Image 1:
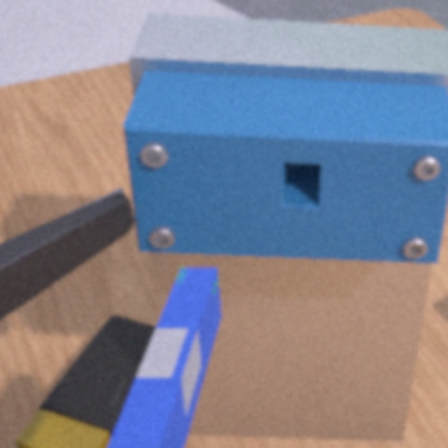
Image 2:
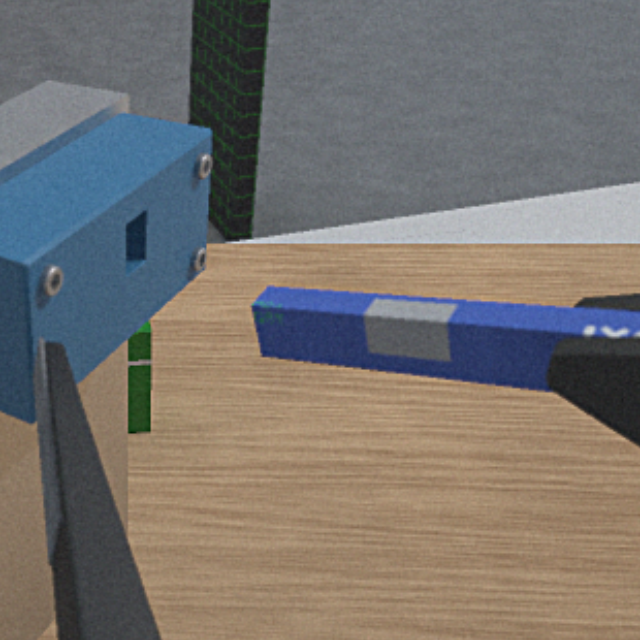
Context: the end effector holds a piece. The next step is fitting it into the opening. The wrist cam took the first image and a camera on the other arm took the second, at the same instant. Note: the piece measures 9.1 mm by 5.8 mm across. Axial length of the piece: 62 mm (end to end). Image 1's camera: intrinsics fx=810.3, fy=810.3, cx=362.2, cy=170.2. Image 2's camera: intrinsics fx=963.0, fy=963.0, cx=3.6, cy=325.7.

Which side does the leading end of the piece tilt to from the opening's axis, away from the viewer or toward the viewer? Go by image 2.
Away

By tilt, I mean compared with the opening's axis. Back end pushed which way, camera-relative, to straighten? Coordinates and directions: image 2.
Away from the camera.

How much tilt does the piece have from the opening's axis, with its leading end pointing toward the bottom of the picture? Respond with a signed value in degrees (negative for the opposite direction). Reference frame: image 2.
10.1

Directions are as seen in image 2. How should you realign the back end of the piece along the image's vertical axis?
Tilt it down

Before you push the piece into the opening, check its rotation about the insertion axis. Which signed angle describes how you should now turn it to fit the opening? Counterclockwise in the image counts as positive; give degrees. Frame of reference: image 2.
-4.2°

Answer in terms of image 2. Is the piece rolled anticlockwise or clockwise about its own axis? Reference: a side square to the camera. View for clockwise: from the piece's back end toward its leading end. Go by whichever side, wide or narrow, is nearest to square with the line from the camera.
Anticlockwise

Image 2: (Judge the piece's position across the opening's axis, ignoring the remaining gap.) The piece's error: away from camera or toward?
Toward the camera.

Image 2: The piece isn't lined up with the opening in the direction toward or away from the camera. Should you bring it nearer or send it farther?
Farther

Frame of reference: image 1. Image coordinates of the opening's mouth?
(301, 185)

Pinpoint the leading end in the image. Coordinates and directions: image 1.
(201, 292)

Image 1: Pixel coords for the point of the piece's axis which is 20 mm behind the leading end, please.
(175, 369)

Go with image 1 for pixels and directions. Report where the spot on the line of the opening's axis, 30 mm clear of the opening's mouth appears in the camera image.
(293, 297)

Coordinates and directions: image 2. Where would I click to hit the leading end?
(264, 321)

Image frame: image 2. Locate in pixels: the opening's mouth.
(136, 243)

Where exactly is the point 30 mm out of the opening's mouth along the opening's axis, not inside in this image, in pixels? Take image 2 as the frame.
(295, 286)

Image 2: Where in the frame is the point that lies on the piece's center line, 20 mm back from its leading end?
(397, 334)

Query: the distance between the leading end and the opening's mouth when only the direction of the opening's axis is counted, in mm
31

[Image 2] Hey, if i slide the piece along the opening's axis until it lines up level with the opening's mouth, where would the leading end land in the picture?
(91, 270)

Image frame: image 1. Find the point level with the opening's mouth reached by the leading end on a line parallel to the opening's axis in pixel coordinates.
(224, 175)

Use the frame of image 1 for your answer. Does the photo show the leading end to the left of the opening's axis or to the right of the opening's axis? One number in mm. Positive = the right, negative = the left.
-15

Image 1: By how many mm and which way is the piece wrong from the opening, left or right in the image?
15 mm left

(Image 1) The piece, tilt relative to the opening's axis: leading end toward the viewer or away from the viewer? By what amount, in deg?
13.0° away

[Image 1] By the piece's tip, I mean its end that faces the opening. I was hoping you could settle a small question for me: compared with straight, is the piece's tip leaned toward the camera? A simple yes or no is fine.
No
